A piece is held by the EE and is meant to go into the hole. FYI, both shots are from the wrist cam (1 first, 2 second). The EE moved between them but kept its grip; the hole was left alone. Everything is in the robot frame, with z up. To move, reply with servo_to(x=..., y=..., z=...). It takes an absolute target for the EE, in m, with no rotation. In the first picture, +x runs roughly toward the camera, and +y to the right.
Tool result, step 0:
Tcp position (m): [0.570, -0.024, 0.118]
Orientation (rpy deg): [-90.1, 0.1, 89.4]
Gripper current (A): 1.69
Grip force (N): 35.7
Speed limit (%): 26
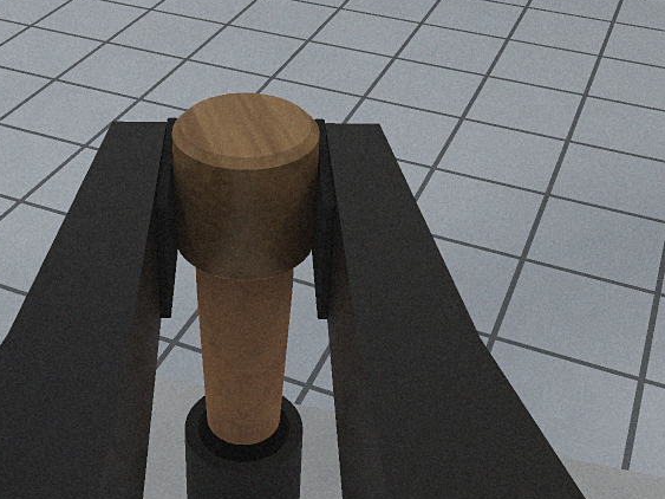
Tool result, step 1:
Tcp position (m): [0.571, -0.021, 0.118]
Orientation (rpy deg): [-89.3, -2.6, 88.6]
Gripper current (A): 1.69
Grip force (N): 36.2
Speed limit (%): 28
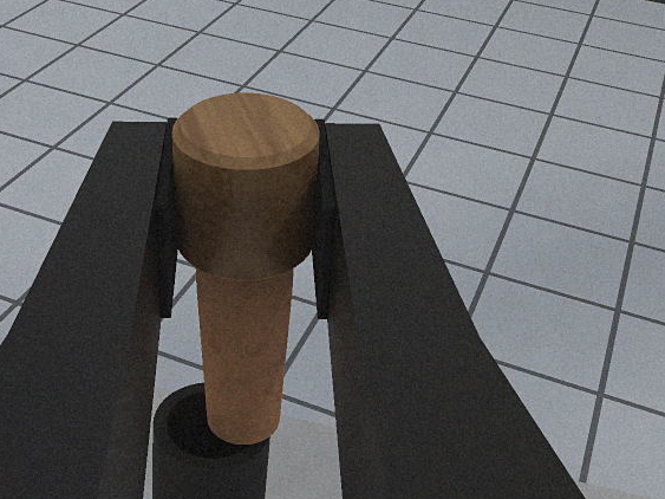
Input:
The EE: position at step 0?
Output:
[0.570, -0.024, 0.118]
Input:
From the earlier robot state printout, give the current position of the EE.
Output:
[0.571, -0.021, 0.118]
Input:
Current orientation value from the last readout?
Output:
[-89.3, -2.6, 88.6]
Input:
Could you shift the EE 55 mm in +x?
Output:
servo_to(x=0.626, y=-0.021, z=0.118)
